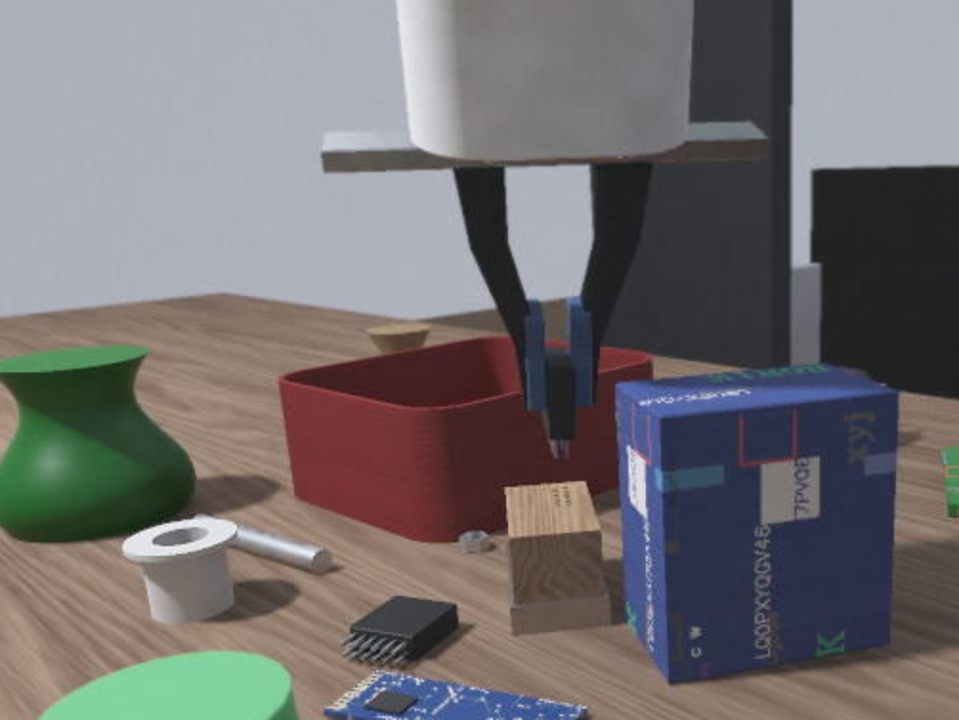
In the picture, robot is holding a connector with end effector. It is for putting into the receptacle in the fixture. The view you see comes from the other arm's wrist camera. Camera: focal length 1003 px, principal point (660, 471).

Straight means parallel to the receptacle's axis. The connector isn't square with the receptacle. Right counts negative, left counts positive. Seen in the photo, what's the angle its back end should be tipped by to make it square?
3°
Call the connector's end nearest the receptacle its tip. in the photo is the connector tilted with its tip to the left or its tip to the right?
left
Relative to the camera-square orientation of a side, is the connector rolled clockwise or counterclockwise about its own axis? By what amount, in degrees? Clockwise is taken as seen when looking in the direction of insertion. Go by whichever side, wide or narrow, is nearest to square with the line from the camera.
Counterclockwise, 7°
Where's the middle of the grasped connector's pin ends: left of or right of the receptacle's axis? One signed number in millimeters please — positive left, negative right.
+0.3
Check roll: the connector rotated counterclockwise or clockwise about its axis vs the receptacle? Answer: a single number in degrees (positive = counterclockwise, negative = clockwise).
+3
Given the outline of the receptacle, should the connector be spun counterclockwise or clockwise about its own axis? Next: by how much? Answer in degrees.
Clockwise, 3°
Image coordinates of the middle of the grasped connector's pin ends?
(557, 447)
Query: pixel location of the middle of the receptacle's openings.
(561, 496)
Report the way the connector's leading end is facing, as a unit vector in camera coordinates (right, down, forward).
[-0.03, 0.92, 0.39]
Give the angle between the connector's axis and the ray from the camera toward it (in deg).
68°
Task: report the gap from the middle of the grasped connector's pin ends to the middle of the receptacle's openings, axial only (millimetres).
16.9 mm
